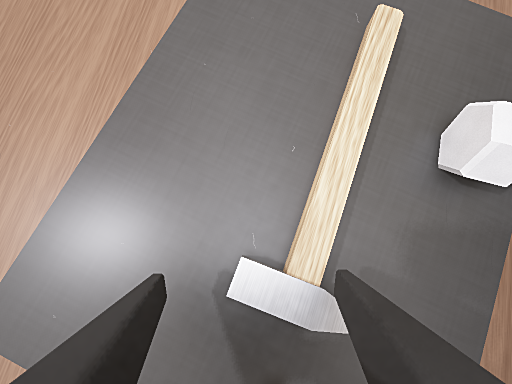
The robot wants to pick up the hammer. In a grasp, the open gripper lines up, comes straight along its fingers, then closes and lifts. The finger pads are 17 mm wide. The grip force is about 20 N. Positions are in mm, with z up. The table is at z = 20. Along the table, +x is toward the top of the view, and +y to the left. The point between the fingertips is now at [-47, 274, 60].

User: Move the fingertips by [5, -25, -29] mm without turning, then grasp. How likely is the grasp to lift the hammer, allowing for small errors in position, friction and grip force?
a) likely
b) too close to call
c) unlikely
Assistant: a
